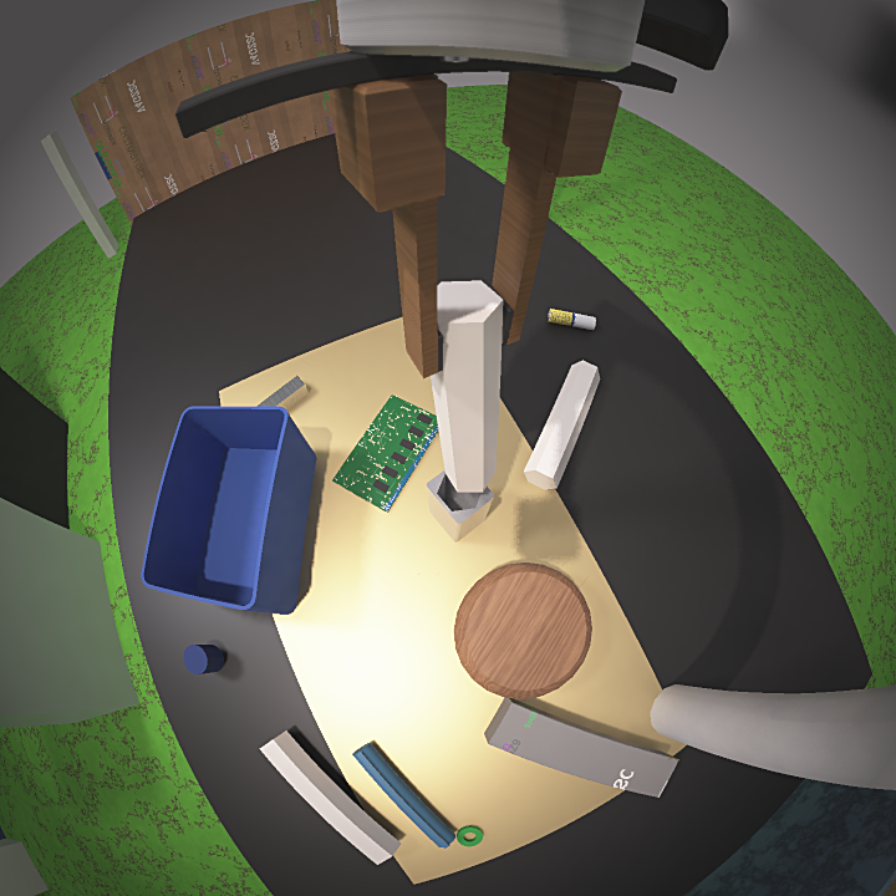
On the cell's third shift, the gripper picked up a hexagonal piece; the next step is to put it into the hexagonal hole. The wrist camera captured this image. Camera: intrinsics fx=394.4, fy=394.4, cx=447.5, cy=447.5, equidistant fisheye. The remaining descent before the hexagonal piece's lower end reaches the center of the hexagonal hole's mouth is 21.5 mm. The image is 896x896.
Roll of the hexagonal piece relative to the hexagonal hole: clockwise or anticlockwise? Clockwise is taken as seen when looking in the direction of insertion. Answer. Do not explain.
clockwise

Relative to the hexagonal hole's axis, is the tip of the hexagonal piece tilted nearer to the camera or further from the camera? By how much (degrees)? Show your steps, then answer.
If it were straight, the hexagonal piece would be seen about 22° from end-on
It's seen about 30° from end-on
Its top leans 30 - 22 = 8° further from the camera, so its tip points nearer to the camera
=> 8° nearer

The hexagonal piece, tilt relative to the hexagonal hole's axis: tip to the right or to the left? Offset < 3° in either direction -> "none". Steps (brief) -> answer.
Tip at [470, 472]
50 mm back along its center line: [467, 422]
If it were straight, that would be at [477, 434]
The difference has a component of 11.1 px to the left
At about 2.06 px/mm, that's 11.1 / 2.06 = 5.4 mm
Its top leans asin(5.4 / 50) = 6° that way, so its tip points to the right
=> right

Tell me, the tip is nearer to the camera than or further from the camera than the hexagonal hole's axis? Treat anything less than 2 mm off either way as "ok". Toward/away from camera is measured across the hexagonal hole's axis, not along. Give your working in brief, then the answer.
Tip at [470, 472], hexagonal hole at [460, 490]
Gap along the axis ≈ 21.5 mm
Pushed straight in, it lands at [468, 484]
Its miss has a component of 6.5 px further from the camera
Scale that way ≈ 1.46 px/mm
Offset = 6.5 / 1.46 = 4.5 mm
=> further
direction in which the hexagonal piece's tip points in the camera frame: [0.07, 0.55, 0.83]
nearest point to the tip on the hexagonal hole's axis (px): [461, 478]
